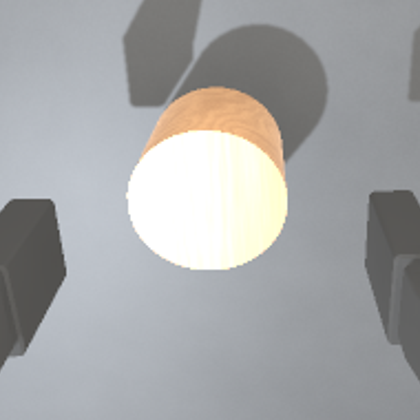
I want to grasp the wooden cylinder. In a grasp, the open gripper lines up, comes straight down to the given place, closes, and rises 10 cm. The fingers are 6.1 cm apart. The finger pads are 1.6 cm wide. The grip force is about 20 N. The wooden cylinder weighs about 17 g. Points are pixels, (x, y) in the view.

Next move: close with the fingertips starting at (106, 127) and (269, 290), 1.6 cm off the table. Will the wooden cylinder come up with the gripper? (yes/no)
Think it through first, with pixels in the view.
Way in: clear.
The fingers overlap it by 1.4 cm from their tips.
Width at the pads: 3.4 cm
Once gripped, the pads press on it about 10° from head-on.
Weight: about 17 g
Center of mass: (213, 173), 1.1 cm horizontally from the middle of where it's gripped
The pads can hold that.
Answer: yes
